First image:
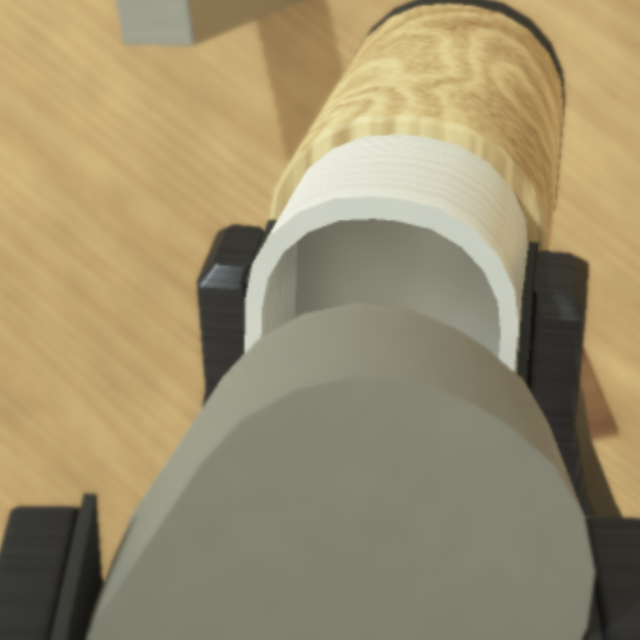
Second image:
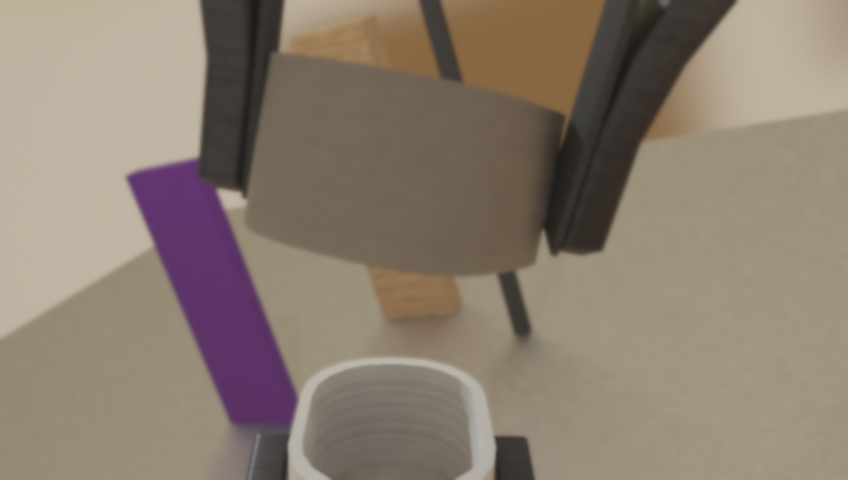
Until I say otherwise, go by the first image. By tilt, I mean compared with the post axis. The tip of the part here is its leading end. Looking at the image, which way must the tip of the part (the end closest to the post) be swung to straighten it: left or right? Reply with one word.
right

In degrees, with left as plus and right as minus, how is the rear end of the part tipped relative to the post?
-7°

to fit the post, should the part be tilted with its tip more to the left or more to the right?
right

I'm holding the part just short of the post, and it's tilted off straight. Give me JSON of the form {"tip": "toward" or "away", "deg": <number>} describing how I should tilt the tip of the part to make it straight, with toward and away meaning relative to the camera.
{"tip": "toward", "deg": 12}

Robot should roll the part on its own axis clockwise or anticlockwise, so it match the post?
anticlockwise

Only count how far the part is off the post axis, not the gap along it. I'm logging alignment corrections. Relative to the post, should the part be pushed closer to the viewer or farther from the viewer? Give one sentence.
It should be pushed closer to the viewer.

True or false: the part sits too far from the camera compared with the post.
True

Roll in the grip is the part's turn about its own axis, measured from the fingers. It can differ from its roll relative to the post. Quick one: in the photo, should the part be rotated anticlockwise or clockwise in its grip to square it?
It should be rotated anticlockwise in its grip.

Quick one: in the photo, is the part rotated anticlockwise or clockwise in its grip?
It's rotated clockwise in its grip.
